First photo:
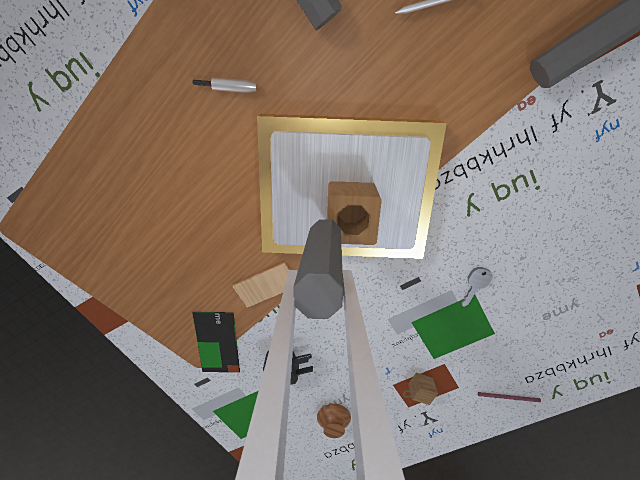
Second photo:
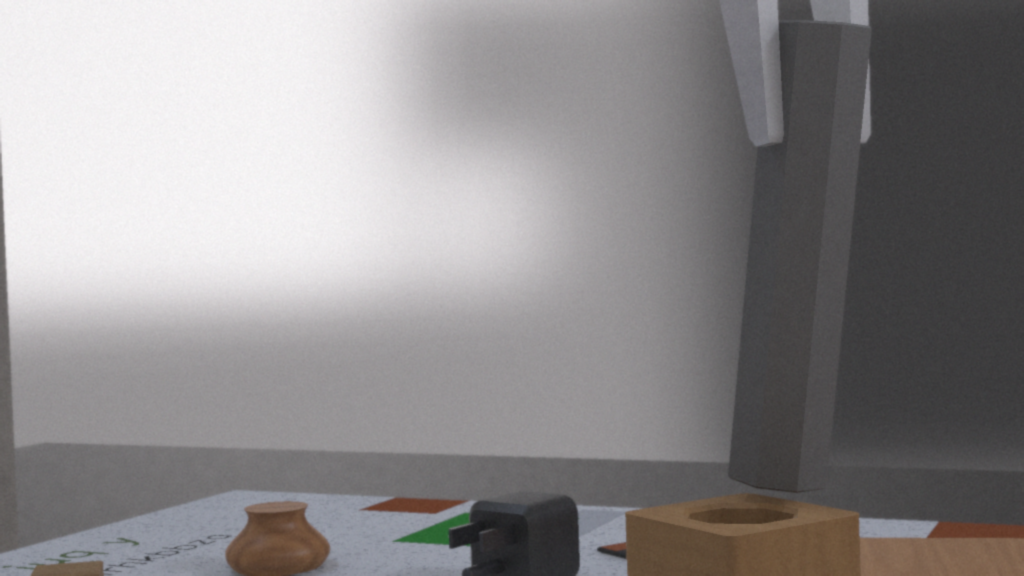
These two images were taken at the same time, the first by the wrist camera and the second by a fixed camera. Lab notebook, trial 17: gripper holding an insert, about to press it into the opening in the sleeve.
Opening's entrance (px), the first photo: x=353, y=220
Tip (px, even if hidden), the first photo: x=325, y=234
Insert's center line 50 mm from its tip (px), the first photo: x=322, y=258
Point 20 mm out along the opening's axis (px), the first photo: x=355, y=232
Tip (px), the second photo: x=776, y=479
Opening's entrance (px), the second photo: x=740, y=512
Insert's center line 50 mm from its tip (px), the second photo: x=798, y=251
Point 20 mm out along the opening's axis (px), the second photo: x=736, y=416
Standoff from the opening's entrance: 3.8 mm
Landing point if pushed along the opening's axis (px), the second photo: x=777, y=496
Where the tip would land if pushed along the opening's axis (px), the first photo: x=325, y=231
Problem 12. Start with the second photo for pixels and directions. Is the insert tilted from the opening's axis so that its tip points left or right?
Left
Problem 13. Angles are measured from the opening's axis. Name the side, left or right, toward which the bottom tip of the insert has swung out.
left
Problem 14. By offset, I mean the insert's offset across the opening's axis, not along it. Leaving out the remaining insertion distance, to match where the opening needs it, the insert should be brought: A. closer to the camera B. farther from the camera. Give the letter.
A
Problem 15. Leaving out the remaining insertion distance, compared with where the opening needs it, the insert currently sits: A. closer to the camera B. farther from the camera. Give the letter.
B
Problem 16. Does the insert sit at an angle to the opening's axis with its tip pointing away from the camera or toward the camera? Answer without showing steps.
Away
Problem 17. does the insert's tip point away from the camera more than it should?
yes
